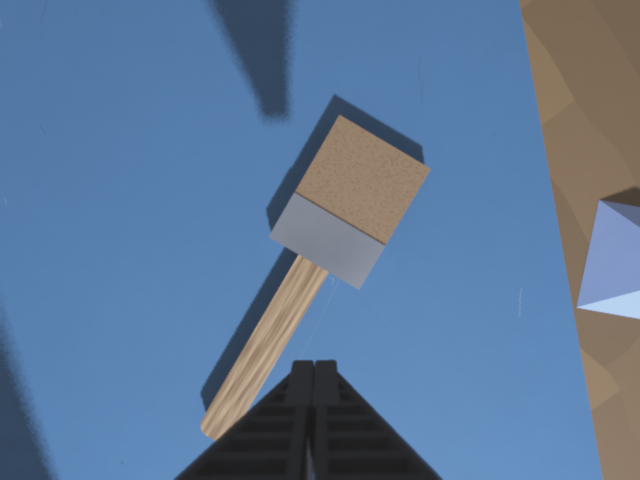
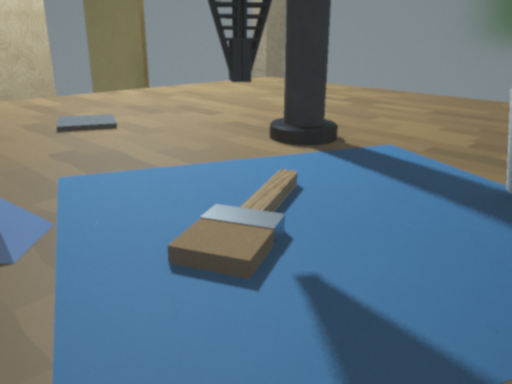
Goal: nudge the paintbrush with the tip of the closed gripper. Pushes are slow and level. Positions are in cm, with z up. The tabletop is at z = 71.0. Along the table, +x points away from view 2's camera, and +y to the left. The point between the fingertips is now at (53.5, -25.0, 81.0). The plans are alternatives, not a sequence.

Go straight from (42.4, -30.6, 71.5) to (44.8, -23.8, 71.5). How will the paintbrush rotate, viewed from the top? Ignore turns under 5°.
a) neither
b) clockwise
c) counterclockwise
b

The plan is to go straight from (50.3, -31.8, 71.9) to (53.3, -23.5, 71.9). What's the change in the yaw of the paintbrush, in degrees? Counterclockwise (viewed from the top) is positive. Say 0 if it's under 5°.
37

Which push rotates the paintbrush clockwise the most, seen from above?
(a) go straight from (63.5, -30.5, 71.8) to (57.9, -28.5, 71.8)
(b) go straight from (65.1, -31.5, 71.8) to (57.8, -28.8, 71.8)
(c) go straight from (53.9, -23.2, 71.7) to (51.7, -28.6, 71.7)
(c)

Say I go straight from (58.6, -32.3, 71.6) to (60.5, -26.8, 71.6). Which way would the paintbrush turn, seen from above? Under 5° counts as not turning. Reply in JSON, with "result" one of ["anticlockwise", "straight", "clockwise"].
{"result": "anticlockwise"}

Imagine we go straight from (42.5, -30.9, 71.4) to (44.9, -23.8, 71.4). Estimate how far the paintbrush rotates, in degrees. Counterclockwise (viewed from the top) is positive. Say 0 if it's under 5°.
-20

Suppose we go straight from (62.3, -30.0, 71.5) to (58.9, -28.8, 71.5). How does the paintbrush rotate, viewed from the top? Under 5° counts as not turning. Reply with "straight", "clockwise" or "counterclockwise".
straight

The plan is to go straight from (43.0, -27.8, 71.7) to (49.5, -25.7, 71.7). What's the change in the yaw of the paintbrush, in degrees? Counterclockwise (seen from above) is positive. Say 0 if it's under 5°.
-13

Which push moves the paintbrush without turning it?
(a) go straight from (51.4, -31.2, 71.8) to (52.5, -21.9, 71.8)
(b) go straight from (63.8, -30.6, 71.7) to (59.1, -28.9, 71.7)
(b)
